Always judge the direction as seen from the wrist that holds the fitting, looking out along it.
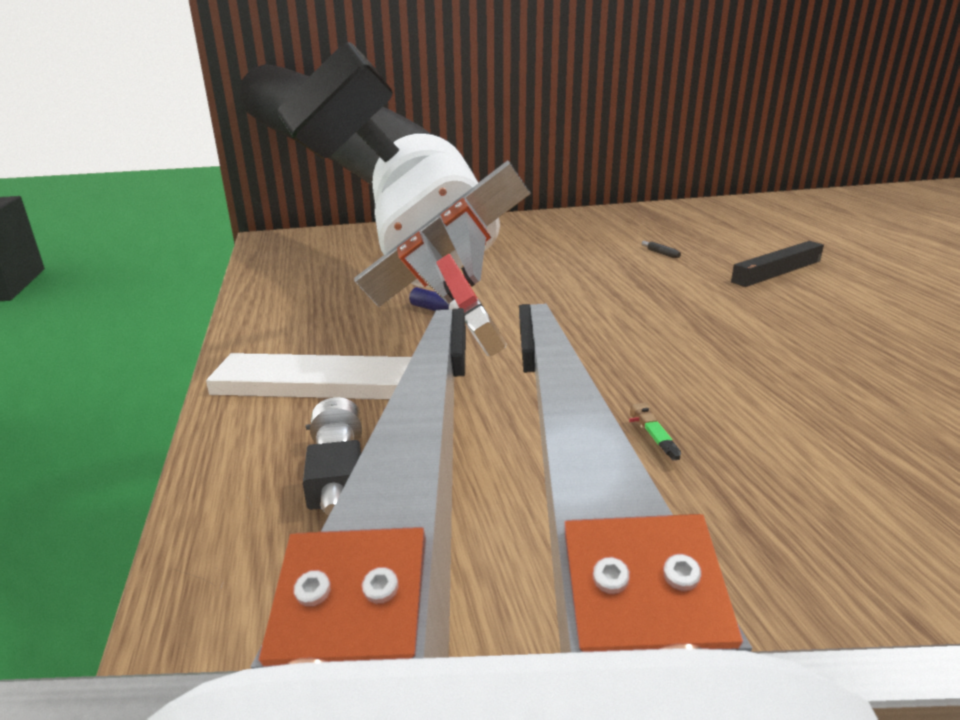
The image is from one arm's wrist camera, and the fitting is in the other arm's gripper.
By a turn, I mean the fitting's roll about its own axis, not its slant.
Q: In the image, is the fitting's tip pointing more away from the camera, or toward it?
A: Toward
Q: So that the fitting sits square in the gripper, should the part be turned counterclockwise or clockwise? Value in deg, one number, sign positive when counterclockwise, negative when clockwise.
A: -5.8
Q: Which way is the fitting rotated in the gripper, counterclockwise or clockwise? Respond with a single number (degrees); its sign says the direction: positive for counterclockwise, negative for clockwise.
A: 5.8
